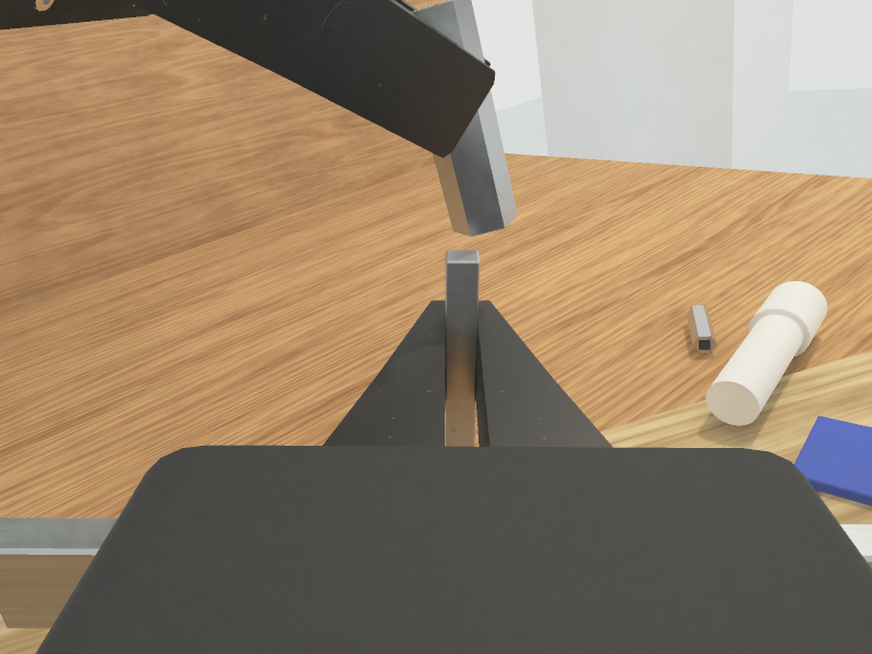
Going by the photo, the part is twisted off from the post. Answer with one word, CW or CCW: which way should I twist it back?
CW
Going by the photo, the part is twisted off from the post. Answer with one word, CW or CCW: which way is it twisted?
CCW
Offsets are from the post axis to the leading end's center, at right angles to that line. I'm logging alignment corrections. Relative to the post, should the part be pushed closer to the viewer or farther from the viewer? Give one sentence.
It should be pushed closer to the viewer.
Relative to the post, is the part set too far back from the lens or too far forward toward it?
Too far back from the lens, 13.3 mm.
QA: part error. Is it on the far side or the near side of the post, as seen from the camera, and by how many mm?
Far side, 13.3 mm
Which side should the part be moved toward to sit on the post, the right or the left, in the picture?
left
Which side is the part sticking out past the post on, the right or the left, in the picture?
right
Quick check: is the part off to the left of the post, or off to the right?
It's off to the right.
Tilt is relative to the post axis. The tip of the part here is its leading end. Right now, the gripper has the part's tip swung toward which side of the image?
Right
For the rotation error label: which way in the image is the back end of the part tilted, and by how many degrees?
Left, 15°
